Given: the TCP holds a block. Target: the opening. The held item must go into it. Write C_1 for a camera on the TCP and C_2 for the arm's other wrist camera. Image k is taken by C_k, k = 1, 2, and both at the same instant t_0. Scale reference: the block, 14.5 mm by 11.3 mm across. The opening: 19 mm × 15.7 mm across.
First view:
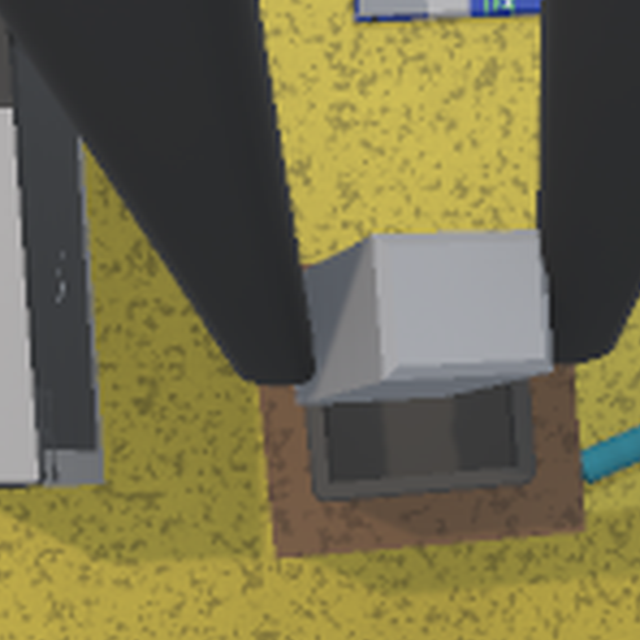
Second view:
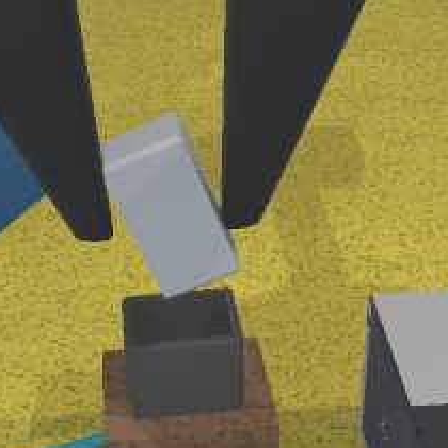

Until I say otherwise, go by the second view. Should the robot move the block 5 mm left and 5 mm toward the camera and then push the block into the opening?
Not yet. That move goes the wrong way. Tilt the block's top 19° right, pivoting on its tip. Move the block 5 mm left and 5 mm away from the camera. Then slide it straight in.
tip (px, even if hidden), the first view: (363, 340)
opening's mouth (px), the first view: (416, 395)
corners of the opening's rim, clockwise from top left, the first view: (314, 323), (505, 306), (517, 466), (329, 483)
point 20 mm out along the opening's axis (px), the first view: (414, 386)
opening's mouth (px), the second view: (180, 316)
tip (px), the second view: (201, 271)
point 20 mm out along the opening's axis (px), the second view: (173, 224)
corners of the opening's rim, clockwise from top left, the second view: (130, 300), (223, 291), (232, 334), (133, 343)
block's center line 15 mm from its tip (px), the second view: (169, 204)
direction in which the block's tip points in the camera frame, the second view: [0.40, 0.68, 0.61]
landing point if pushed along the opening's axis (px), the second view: (204, 328)
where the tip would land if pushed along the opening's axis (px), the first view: (368, 348)
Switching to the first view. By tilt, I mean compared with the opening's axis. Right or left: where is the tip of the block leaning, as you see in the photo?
left
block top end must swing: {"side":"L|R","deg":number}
{"side":"L","deg":19}
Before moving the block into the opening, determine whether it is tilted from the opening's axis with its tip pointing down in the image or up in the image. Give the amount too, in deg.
down, 2°
